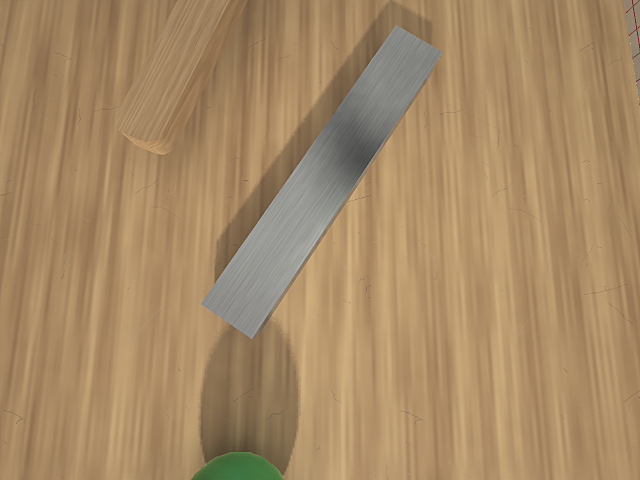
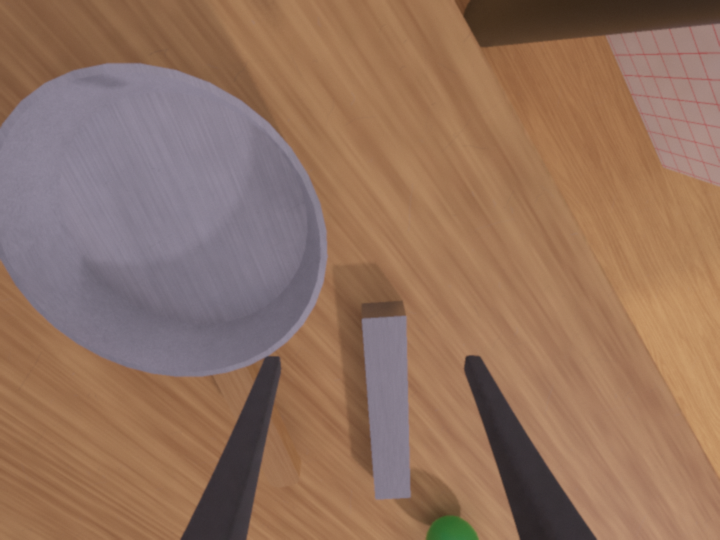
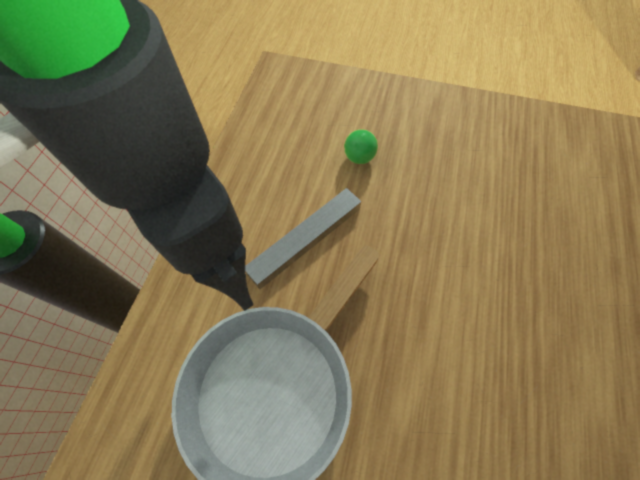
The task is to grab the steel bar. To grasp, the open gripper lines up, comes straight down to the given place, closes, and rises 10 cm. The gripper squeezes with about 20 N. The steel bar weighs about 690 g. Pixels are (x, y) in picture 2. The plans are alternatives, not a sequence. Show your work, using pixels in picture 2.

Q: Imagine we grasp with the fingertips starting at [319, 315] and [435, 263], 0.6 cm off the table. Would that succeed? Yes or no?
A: Way in: clear.
Between the pads: nothing. They close 0.2 cm to the side of it.
Answer: No

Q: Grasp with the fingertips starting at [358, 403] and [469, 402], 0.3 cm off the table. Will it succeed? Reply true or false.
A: Way in: clear.
The fingers overlap it by 1.6 cm from their tips.
Width at the pads: 2.7 cm
Once gripped, the pads press on it head-on.
Weight: about 690 g
Center of mass: [387, 408], 0.1 cm horizontally from the middle of where it's gripped
The pads can hold that.
Answer: true

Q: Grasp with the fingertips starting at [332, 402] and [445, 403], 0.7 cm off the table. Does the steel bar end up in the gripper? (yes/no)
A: Way in: clear.
The fingers overlap it by 1.2 cm from their tips.
Width at the pads: 2.8 cm
Once gripped, the pads press on it about 5° from head-on.
Weight: about 690 g
Center of mass: [387, 408], 0.3 cm horizontally from the middle of where it's gripped
The pads can hold that.
Answer: yes
